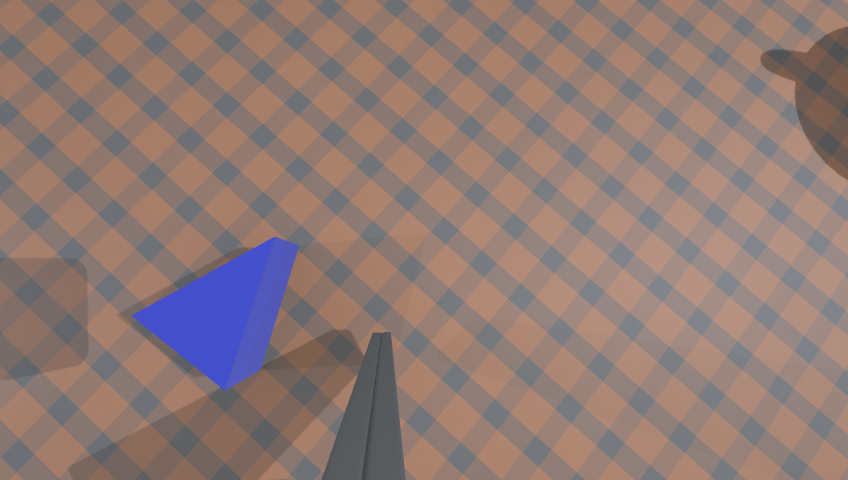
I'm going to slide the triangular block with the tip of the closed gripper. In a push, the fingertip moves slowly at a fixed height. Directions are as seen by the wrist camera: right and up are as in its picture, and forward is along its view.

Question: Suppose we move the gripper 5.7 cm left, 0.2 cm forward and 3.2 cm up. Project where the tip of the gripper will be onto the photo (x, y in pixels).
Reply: (236, 264)

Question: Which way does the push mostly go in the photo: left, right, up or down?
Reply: left

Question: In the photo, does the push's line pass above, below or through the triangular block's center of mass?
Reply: Above it

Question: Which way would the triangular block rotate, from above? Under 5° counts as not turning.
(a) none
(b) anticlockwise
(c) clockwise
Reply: b

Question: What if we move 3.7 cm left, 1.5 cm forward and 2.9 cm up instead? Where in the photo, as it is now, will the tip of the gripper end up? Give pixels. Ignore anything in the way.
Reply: (299, 269)

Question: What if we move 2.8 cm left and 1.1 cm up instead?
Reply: (310, 318)
